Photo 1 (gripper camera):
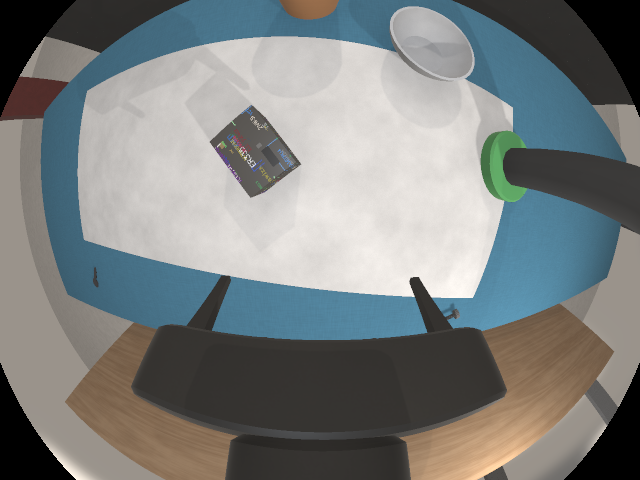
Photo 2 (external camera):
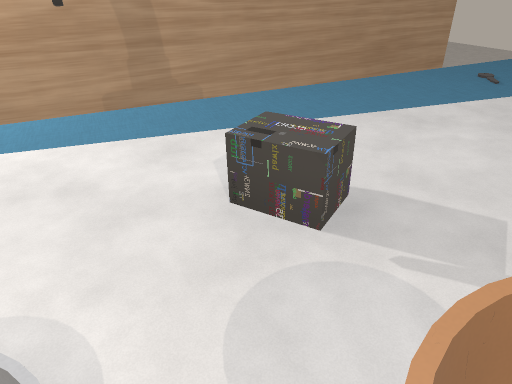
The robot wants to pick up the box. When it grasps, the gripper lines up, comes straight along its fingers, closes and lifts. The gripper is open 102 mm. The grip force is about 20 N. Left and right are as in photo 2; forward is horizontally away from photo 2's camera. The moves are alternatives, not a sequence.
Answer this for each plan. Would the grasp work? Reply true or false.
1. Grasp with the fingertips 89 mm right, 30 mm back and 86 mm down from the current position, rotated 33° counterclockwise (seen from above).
true
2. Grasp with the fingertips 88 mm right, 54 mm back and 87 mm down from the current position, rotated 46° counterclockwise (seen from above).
true
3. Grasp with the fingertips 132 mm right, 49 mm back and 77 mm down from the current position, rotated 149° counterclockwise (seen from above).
false
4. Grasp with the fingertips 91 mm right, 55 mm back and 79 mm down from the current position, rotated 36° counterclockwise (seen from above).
true
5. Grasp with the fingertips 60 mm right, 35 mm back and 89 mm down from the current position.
false
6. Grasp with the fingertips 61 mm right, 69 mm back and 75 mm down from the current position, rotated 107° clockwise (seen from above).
false
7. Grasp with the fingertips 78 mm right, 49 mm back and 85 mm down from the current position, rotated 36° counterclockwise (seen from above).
true
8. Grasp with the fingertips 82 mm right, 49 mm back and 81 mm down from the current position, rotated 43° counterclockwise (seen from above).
true
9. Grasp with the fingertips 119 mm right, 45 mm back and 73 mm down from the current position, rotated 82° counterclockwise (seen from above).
false
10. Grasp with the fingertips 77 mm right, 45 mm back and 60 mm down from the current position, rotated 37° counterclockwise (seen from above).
false
